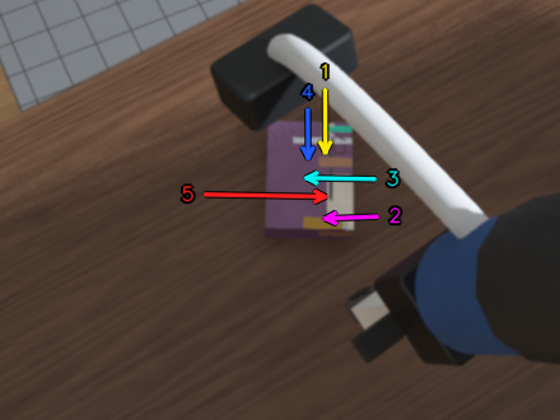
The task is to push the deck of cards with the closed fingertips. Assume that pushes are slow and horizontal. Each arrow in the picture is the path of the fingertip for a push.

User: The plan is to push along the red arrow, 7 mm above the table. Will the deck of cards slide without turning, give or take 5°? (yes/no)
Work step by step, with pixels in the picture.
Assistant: The push goes from [205, 194] to [325, 196].
In the picture, it goes mostly right.
The center of mass is at [309, 179].
The push's line passes below the center of mass.
Pushing right, below the center of mass, turns it counterclockwise.
Answer: no
